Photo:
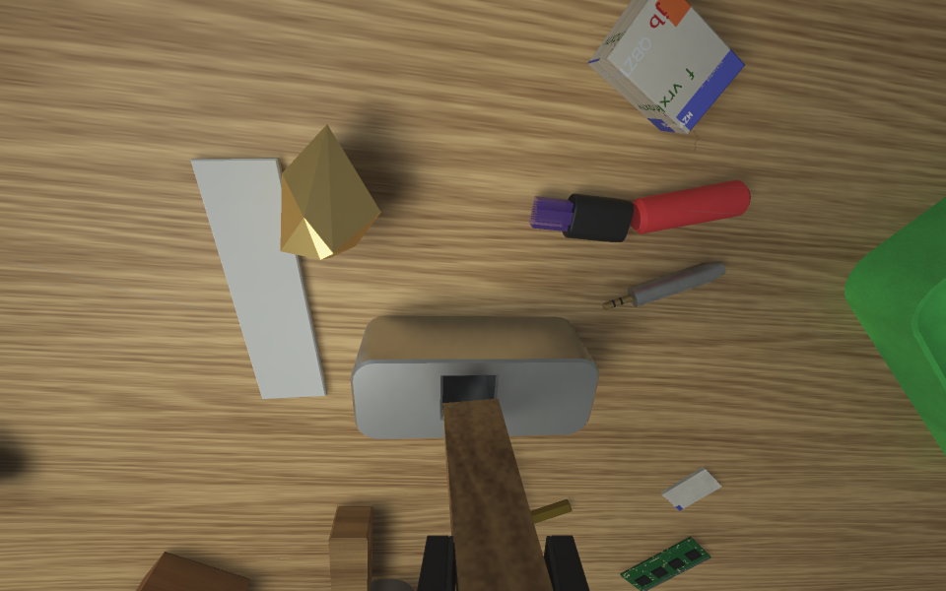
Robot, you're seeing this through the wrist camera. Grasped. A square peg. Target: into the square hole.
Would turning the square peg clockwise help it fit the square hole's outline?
Yes.
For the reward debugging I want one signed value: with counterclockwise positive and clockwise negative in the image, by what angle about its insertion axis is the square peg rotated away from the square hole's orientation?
3°
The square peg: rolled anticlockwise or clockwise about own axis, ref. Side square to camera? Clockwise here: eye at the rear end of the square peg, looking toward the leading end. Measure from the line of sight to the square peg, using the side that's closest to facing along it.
clockwise
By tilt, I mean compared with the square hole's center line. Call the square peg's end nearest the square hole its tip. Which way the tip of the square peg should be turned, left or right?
It should be turned to the right.
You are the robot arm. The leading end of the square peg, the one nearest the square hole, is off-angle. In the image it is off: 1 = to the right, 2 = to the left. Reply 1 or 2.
2
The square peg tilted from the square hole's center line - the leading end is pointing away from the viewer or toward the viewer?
away
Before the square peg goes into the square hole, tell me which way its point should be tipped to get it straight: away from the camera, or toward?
Toward
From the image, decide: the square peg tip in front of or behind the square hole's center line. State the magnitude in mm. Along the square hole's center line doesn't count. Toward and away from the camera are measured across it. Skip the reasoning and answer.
2.4 mm behind
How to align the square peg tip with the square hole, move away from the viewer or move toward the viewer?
toward
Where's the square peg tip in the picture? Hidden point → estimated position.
(470, 420)
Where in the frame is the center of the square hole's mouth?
(468, 398)
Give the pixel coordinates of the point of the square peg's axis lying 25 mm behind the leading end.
(479, 472)
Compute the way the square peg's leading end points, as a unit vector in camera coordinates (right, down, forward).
[-0.13, -0.40, 0.91]
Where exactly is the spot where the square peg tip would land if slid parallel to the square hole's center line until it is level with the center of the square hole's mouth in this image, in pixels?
(468, 402)
